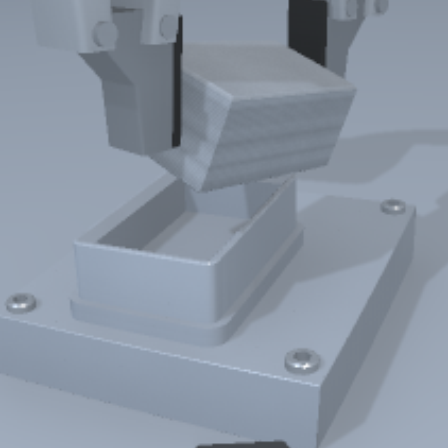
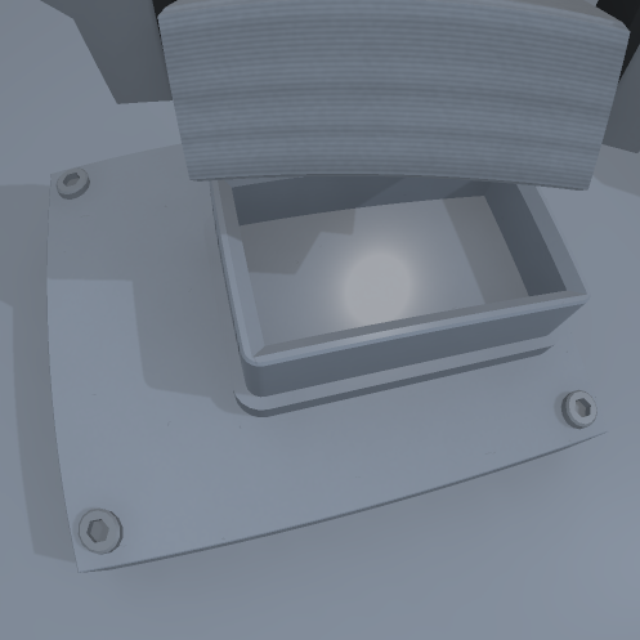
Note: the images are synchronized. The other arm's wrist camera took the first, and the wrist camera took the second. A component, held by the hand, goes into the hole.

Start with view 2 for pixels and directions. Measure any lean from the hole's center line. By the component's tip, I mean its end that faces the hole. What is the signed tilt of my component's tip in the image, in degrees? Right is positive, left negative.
14°

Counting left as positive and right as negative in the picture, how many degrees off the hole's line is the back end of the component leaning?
14°

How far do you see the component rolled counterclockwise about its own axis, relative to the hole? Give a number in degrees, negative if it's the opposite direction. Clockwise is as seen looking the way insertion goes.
-19

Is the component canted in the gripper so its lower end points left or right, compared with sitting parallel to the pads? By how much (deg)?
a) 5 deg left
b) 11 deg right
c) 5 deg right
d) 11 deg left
c

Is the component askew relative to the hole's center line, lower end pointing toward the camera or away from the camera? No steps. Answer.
toward

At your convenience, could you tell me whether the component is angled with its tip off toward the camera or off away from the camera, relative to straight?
Toward

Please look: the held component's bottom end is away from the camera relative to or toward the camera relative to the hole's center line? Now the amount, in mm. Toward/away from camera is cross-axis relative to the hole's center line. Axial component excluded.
4.4 mm away
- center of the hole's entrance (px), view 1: (192, 205)
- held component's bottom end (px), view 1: (226, 151)
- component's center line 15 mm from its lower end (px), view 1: (247, 90)
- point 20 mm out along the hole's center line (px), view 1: (187, 120)
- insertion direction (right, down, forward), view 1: [0.13, 0.93, 0.35]
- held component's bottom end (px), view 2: (389, 133)
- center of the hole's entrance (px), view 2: (408, 226)
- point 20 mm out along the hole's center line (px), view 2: (448, 130)
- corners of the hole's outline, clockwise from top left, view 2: (230, 179), (508, 153), (573, 284), (264, 339)
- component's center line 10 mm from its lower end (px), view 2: (391, 63)
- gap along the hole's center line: 12.4 mm
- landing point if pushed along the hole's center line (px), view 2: (372, 190)
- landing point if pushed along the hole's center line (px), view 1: (228, 203)

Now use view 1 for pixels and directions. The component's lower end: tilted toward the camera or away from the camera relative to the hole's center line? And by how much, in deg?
6 deg away

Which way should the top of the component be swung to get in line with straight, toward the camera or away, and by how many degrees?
Away from the camera, 6°
